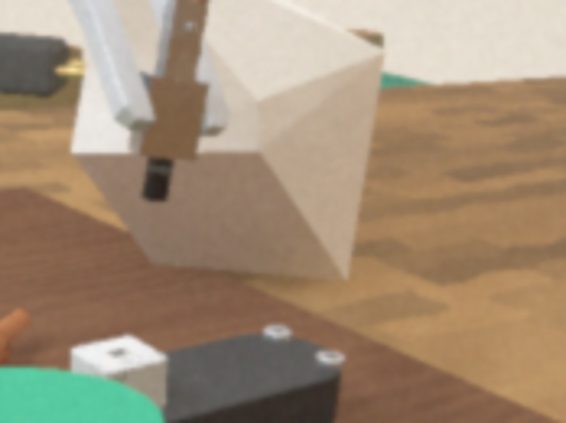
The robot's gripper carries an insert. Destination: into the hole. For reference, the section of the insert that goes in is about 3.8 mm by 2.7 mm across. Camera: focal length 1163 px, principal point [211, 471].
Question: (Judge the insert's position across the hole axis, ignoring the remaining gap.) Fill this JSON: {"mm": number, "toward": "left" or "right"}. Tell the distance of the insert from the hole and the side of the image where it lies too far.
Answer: {"mm": 4.7, "toward": "right"}

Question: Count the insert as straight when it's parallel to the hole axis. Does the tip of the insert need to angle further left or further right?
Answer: Further right

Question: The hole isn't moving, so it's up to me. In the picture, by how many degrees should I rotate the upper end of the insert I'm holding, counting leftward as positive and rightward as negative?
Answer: 6.9°

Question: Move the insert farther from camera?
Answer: Yes

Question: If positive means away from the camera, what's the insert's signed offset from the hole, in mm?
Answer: -5.1 mm
